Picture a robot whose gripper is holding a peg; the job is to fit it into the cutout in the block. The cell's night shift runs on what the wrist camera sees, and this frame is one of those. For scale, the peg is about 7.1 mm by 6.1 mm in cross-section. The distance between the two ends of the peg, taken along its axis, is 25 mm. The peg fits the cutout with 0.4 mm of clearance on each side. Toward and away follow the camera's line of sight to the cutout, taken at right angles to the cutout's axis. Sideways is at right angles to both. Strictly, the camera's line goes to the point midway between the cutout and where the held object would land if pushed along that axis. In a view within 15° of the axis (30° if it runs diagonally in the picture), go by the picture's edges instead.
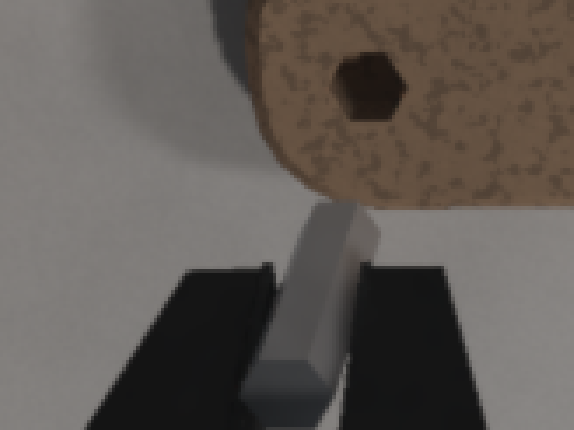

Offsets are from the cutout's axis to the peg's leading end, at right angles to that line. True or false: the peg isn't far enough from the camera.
False
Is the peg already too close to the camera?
No
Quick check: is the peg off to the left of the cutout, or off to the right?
It's off to the right.
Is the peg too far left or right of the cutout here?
right
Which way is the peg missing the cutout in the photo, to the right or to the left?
It's missing it to the right.
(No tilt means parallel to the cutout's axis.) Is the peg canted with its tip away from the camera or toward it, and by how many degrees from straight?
Tip toward the camera, 5.8°
